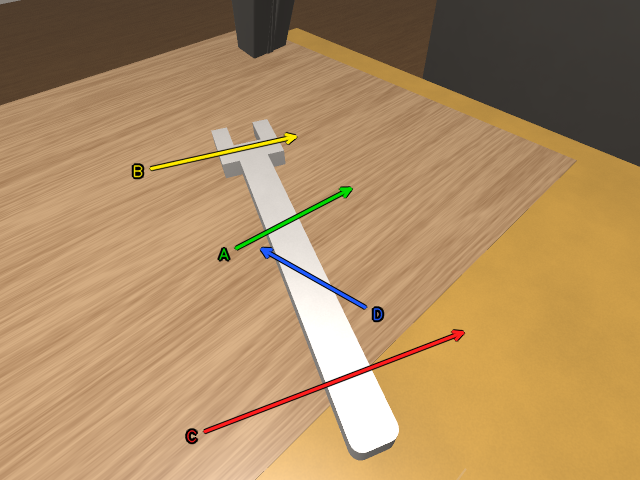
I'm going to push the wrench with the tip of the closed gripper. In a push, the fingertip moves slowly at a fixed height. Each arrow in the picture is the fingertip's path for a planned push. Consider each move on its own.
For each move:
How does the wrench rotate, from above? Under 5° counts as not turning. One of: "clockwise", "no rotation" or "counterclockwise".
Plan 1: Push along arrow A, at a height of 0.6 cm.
counterclockwise
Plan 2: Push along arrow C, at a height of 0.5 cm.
counterclockwise
